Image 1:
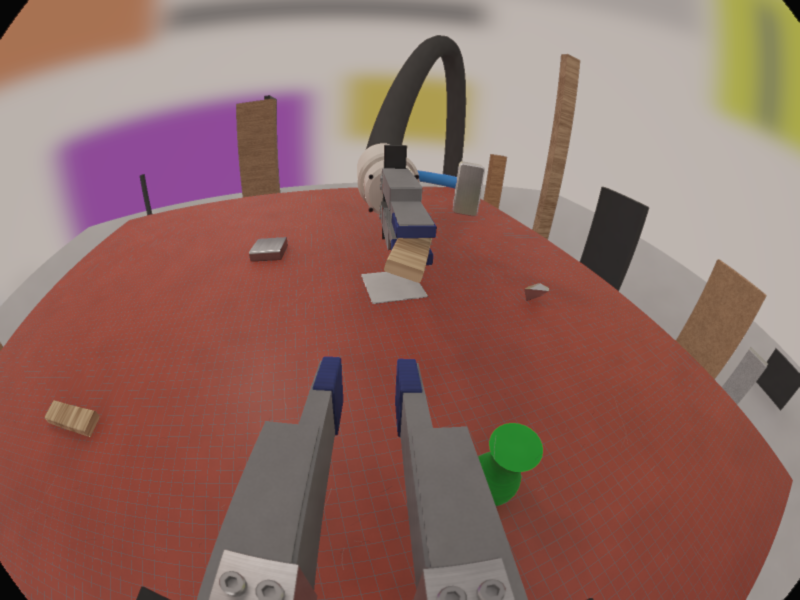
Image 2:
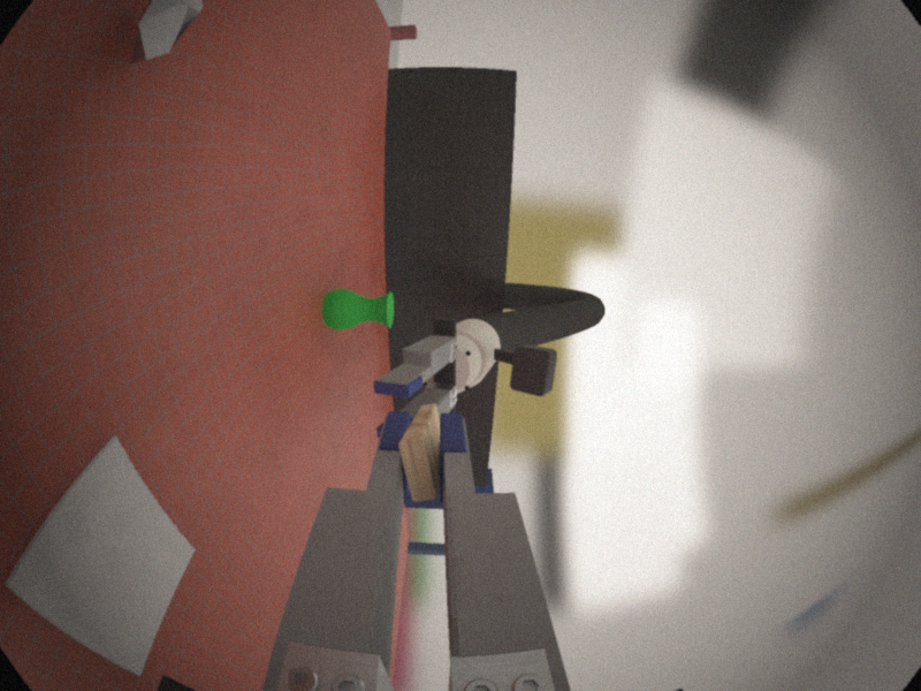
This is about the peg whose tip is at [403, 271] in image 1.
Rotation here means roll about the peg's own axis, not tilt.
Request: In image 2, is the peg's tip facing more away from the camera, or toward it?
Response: Away

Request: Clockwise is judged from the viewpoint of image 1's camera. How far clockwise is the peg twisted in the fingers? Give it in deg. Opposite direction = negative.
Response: 12.8

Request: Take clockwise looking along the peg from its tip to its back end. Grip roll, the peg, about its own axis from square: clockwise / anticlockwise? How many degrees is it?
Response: Clockwise, 12.8 degrees

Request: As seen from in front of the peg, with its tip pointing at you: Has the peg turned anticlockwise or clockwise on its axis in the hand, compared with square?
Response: Clockwise
